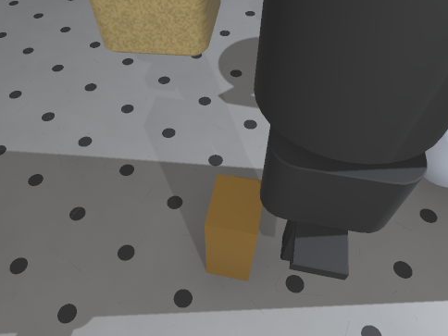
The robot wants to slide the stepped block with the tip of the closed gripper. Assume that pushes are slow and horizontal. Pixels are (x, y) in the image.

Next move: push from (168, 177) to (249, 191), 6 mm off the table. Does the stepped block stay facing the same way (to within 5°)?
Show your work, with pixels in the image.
In the image, it goes mostly right.
The center of mass is at (234, 226). Projected to the push's height, it's at (233, 242).
The push's line passes above the center of mass.
Pushing right, above the center of mass, turns it clockwise.
Answer: No.
